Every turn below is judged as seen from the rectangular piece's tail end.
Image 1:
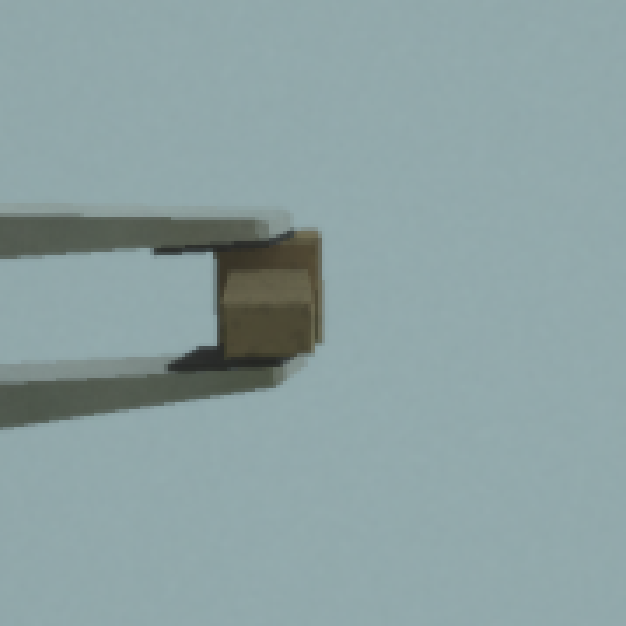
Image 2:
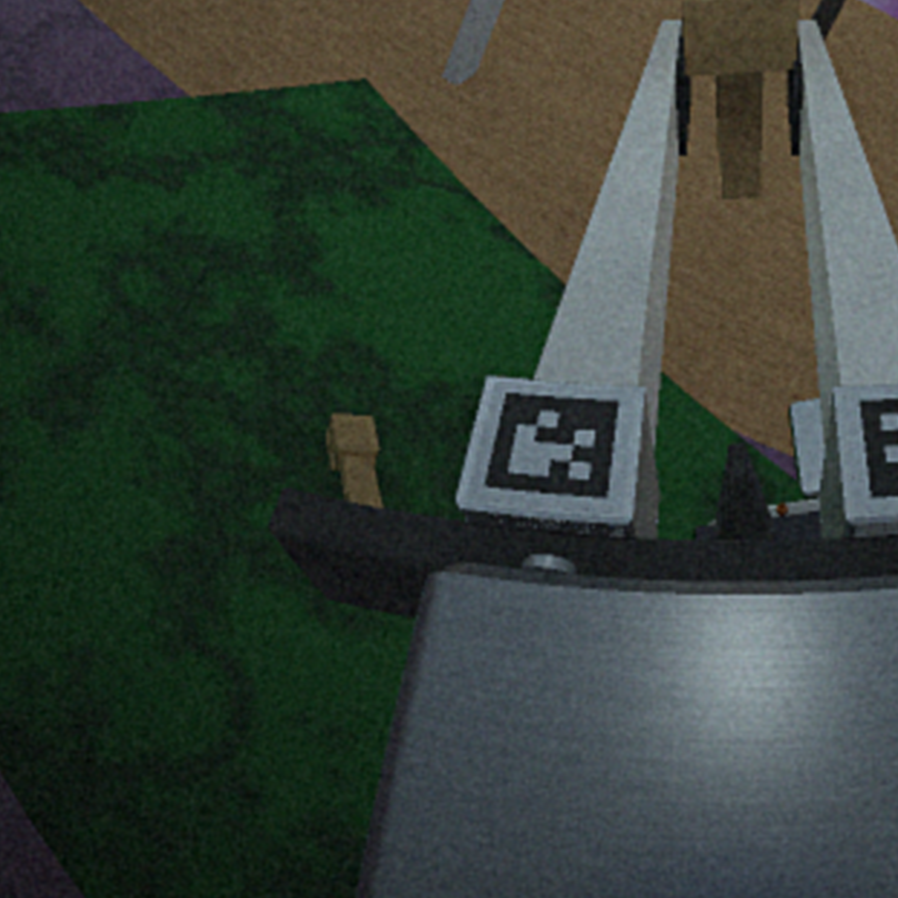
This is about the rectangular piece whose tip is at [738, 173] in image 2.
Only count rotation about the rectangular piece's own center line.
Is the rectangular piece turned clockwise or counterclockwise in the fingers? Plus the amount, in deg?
5° counterclockwise
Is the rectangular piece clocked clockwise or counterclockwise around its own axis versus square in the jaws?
counterclockwise
